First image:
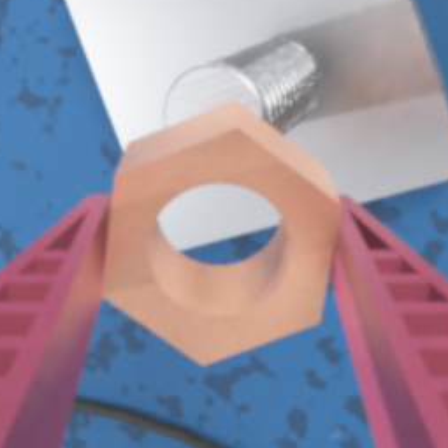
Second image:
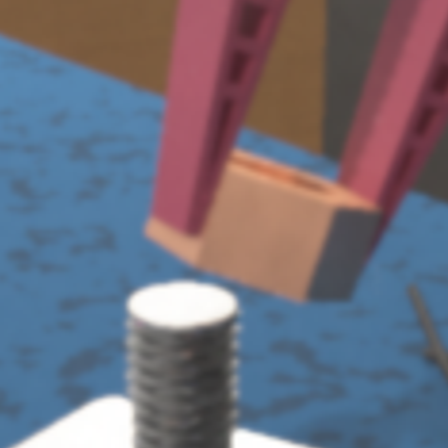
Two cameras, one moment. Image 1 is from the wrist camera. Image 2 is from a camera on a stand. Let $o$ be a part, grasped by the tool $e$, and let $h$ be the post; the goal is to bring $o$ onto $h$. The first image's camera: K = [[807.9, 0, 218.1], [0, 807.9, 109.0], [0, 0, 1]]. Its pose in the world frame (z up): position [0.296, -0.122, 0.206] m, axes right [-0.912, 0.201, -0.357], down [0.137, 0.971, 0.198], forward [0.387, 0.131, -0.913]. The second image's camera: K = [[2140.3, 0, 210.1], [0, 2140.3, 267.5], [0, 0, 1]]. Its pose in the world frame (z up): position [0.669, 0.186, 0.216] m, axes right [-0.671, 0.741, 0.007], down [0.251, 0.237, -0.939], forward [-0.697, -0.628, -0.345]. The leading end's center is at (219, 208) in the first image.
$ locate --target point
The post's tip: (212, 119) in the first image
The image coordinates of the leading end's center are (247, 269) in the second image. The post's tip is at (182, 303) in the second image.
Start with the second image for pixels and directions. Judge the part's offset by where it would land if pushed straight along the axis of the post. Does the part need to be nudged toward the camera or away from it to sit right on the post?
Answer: Away from it
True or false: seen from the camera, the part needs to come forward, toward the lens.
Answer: False
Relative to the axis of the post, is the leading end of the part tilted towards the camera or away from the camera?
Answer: Towards
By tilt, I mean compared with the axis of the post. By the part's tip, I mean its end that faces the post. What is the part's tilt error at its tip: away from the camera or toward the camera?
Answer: The tip is off by 11° toward the camera.
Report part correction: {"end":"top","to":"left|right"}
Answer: {"end":"top","to":"left"}
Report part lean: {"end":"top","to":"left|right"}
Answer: {"end":"top","to":"right"}
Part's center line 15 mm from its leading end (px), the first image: (219, 238)
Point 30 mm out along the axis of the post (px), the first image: (149, 156)
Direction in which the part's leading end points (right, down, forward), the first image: [0.00, -0.24, 0.97]
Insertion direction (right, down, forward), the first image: [0.36, -0.20, 0.91]
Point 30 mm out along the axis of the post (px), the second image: (183, 167)
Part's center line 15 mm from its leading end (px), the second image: (271, 200)
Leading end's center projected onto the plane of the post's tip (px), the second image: (246, 319)
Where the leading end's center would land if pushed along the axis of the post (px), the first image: (238, 191)
